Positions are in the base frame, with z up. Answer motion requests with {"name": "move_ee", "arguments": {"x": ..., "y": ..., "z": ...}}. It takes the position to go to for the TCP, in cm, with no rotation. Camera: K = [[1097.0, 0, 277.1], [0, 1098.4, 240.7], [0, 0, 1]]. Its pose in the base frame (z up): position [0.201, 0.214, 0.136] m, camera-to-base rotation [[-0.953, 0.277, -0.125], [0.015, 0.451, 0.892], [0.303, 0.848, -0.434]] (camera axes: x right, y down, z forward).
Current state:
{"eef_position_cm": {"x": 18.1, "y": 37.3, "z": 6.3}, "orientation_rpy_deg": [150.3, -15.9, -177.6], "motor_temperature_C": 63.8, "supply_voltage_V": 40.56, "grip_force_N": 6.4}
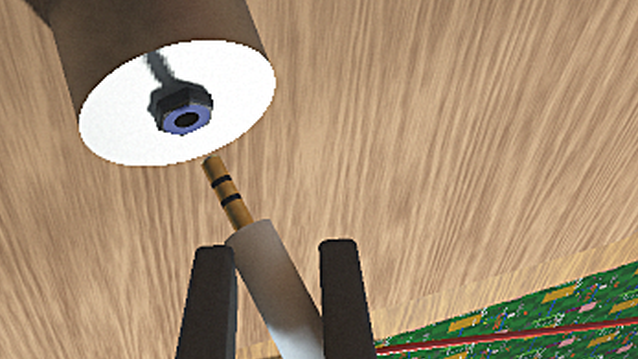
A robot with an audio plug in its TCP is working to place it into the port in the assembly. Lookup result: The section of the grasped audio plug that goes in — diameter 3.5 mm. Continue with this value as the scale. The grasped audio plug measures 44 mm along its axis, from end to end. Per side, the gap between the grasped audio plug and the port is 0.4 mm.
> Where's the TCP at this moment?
{"x": 18.1, "y": 37.3, "z": 6.3}

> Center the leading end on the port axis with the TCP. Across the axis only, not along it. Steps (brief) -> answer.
Now at {"x": 18.1, "y": 37.3, "z": 6.3}
Move by {"x": 0.2, "y": -0.3, "z": 0.0}
x: 18.1 + 0.2 = 18.3
y: 37.3 - 0.3 = 37.0
z: 6.3 + 0.0 = 6.3
Final answer: {"name": "move_ee", "arguments": {"x": 18.3, "y": 37.0, "z": 6.3}}
